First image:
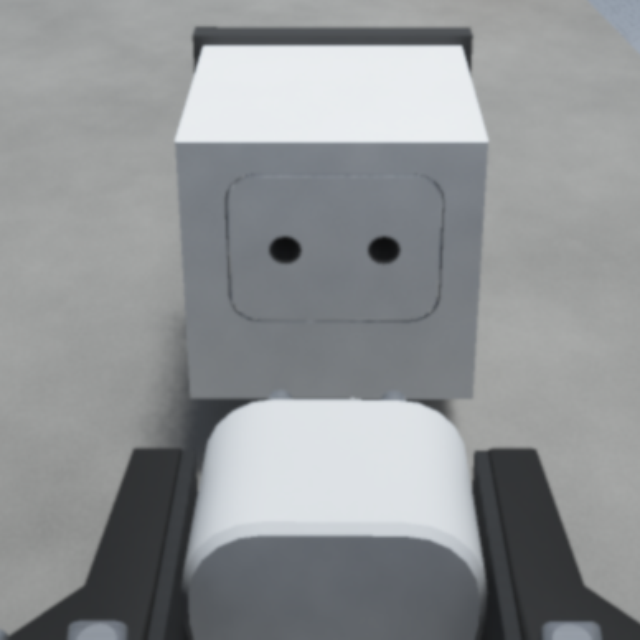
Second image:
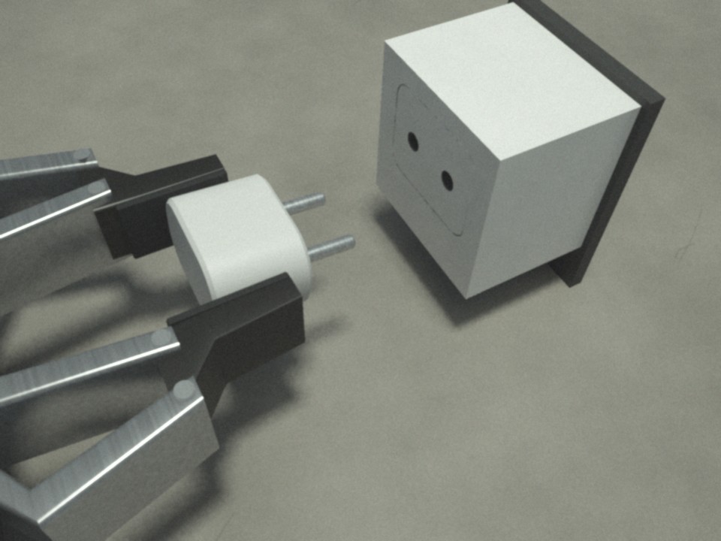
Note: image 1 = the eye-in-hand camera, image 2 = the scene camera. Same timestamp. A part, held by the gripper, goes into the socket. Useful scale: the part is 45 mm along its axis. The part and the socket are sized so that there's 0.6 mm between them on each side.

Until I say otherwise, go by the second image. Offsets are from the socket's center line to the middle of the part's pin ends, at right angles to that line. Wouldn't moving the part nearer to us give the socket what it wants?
Yes
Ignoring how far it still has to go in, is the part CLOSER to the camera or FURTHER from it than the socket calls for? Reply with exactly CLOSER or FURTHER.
FURTHER
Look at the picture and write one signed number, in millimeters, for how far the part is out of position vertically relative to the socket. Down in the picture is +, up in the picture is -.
+6.4 mm
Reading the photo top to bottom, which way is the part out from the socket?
Toward the bottom
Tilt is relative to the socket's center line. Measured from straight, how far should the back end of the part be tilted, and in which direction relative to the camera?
3°, away from the camera
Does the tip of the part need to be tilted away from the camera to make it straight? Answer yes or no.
no
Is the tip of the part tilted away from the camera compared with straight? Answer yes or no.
yes
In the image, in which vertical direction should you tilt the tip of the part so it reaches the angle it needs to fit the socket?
Up
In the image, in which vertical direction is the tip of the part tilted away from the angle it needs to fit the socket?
Down
